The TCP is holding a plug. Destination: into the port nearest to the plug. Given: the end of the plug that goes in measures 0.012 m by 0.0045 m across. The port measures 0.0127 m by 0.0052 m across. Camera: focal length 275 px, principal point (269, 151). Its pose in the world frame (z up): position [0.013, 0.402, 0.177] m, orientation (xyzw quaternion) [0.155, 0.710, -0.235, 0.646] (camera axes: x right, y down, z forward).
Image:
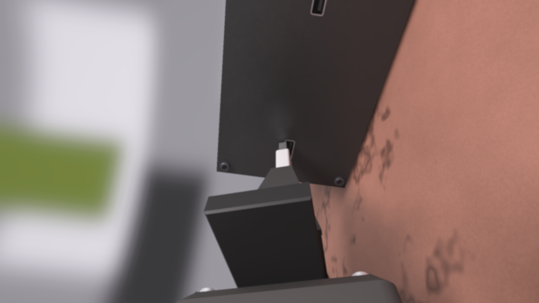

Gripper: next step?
Roll the plug 20 degrees clockwise, as seen from its back end. Move the plug 2 mm right and 1 mm to the far side. Then slide it straight in.

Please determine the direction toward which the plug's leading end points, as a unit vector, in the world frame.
[0.45, -0.89, 0.00]

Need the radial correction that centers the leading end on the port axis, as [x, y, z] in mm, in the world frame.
[0.1, 0.1, -2.6]

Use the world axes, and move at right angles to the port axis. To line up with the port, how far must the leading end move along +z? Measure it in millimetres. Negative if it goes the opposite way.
-3

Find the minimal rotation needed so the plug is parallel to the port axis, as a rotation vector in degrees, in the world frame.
[0, 0, 0]

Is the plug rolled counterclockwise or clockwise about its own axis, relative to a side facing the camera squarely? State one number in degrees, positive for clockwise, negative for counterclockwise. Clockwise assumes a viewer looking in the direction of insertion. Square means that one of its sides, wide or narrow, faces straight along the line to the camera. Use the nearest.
-8

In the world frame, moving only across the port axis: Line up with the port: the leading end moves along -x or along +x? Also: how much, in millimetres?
0 mm

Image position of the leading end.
(284, 150)

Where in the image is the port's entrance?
(288, 149)

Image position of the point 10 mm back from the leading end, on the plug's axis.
(284, 159)

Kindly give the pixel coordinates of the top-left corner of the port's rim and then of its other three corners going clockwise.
(285, 140), (294, 141), (290, 159), (282, 157)

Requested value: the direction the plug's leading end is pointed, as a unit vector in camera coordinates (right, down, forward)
[0.02, -0.52, 0.86]

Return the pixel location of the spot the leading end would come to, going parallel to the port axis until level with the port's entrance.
(284, 149)

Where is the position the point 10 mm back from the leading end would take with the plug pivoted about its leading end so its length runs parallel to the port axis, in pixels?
(284, 159)

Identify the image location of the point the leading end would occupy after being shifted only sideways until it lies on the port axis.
(288, 151)
